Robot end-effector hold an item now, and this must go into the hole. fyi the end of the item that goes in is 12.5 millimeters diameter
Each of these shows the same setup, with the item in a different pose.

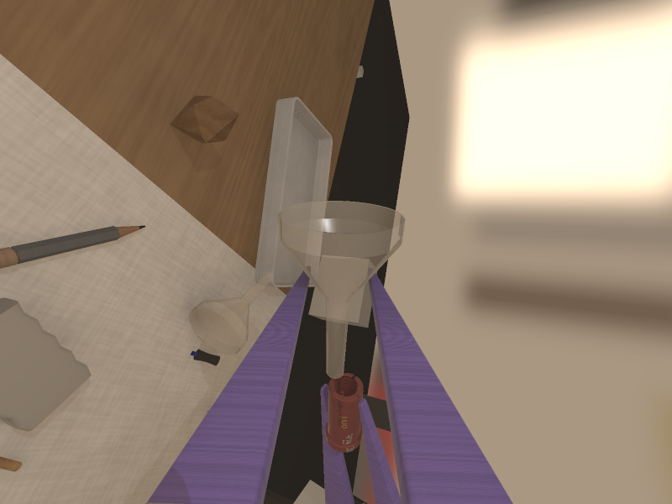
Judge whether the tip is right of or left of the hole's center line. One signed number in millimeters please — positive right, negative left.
-6
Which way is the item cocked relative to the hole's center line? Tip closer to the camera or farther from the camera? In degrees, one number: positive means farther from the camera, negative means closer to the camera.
-3
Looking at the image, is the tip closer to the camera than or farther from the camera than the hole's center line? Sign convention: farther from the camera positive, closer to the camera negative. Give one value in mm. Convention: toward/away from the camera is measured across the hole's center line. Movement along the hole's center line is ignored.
+7
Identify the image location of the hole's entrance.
(345, 385)
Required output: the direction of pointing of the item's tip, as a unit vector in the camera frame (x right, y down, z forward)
[-0.03, 0.93, 0.36]

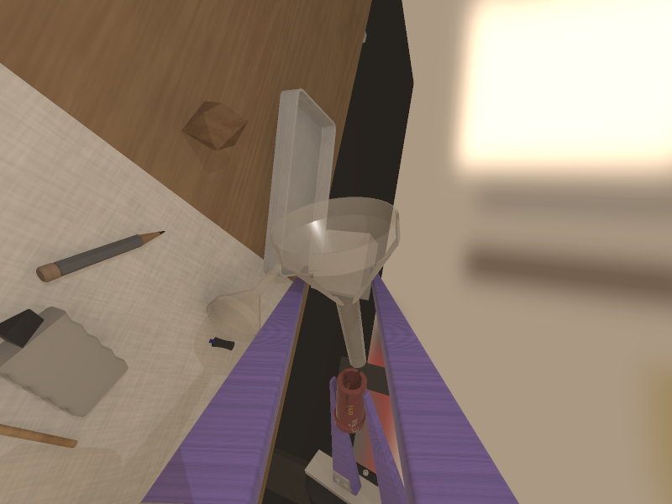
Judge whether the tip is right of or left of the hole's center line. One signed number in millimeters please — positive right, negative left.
+3
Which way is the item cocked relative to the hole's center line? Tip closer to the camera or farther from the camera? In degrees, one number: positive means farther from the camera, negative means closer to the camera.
+1
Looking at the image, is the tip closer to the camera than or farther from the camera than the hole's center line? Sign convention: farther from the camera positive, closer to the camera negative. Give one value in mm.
-3
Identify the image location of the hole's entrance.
(352, 380)
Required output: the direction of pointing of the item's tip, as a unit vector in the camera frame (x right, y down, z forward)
[0.15, 0.86, 0.48]

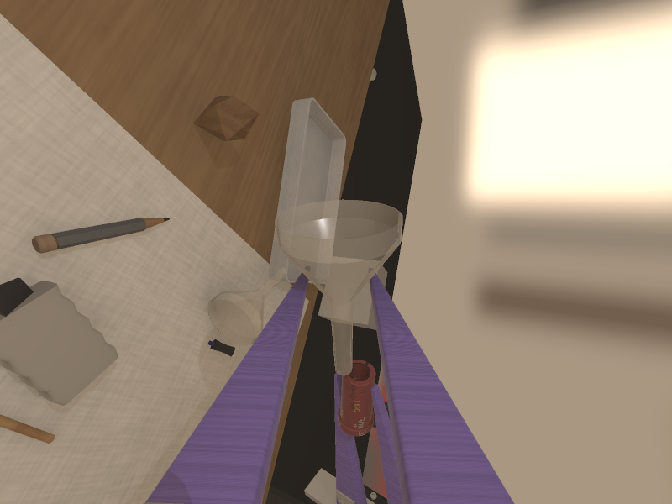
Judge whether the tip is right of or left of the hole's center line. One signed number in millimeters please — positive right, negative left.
-9
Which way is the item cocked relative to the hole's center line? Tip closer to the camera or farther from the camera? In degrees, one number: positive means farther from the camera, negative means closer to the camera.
+1
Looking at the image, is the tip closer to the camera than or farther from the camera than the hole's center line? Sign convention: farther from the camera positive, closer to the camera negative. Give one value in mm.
+1
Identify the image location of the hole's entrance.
(359, 371)
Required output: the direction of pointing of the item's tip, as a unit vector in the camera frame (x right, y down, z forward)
[0.04, 0.92, 0.40]

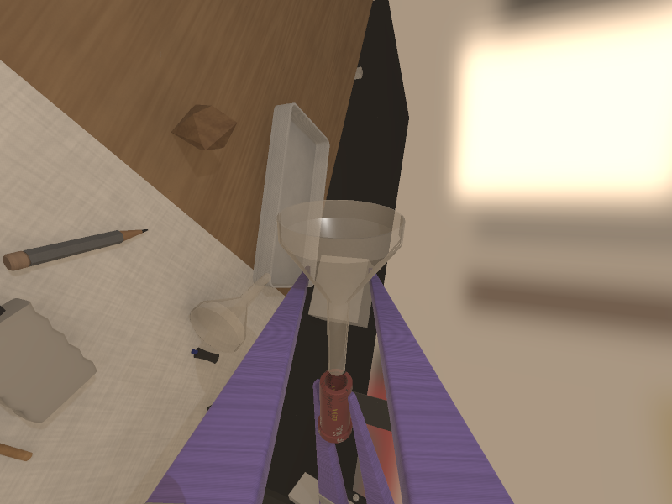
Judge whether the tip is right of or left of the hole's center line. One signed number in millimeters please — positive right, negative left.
0
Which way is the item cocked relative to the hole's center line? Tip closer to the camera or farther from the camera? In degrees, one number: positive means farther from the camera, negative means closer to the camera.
0
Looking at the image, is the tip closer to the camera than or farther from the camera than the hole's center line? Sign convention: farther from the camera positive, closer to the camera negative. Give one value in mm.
0
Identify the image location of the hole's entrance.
(336, 380)
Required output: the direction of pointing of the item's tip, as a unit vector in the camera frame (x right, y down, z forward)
[-0.02, 0.92, 0.40]

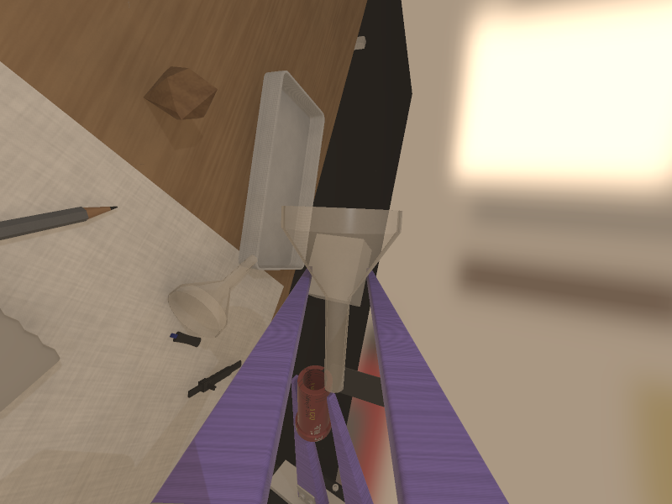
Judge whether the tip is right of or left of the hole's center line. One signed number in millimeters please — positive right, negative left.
+10
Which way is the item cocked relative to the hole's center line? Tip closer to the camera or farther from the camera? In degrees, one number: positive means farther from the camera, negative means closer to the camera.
-20
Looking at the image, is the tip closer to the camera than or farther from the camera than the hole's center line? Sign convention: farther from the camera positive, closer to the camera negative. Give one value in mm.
-8
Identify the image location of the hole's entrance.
(315, 379)
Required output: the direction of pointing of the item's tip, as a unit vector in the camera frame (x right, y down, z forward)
[-0.04, 0.99, 0.13]

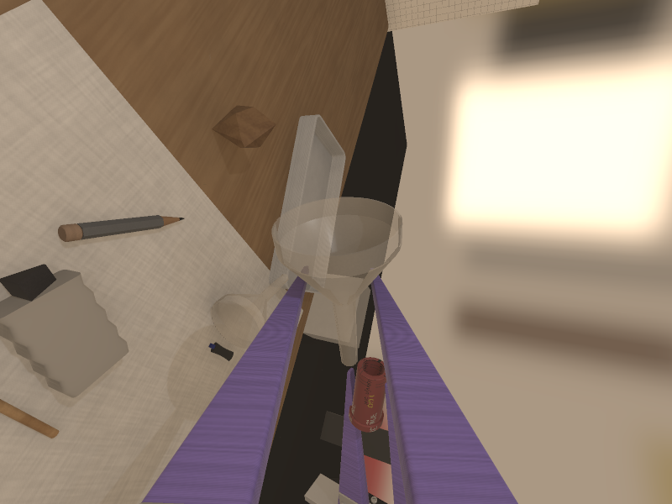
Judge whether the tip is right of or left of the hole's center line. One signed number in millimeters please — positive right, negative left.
-15
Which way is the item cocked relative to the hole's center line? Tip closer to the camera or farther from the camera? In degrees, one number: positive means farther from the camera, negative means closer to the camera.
+13
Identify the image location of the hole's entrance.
(373, 367)
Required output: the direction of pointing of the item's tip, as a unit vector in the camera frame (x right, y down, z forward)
[0.09, 0.85, 0.51]

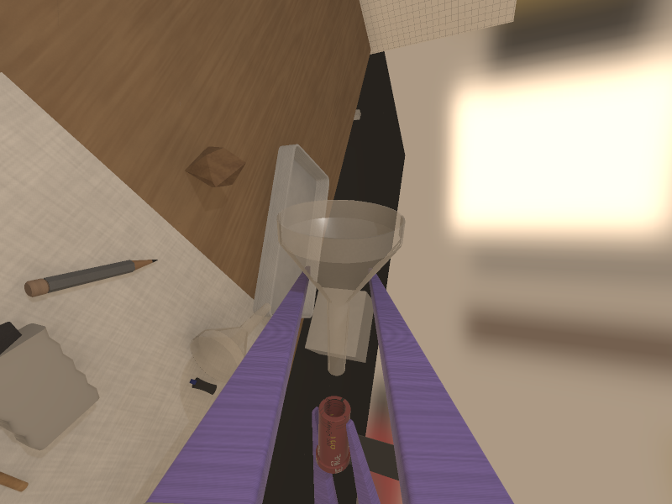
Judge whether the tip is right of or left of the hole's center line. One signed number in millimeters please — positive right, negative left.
0
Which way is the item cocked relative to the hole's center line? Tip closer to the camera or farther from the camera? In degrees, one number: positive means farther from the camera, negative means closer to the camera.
+6
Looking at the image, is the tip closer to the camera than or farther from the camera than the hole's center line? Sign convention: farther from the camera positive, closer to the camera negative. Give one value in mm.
0
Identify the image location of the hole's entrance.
(334, 407)
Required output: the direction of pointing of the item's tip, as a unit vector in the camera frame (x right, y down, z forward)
[-0.02, 0.92, 0.40]

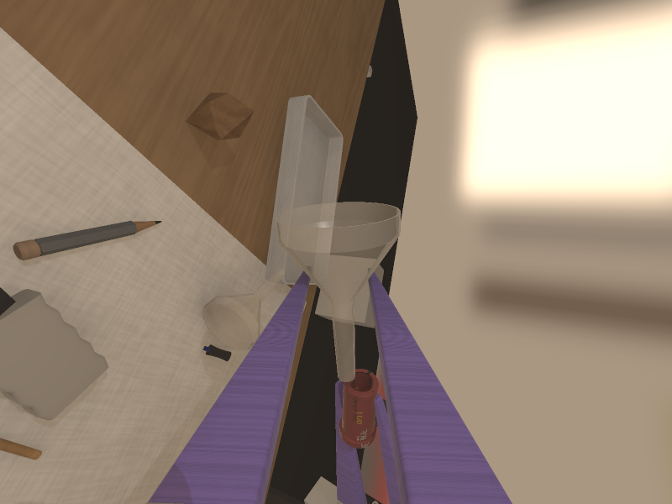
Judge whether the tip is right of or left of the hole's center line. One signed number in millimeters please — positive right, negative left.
-8
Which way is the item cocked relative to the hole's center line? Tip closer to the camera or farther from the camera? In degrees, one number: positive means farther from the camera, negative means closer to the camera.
-5
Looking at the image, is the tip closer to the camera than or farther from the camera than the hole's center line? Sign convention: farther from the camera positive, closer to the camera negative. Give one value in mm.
+2
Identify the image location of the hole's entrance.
(361, 381)
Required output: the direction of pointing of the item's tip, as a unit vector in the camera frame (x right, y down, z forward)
[0.06, 0.95, 0.31]
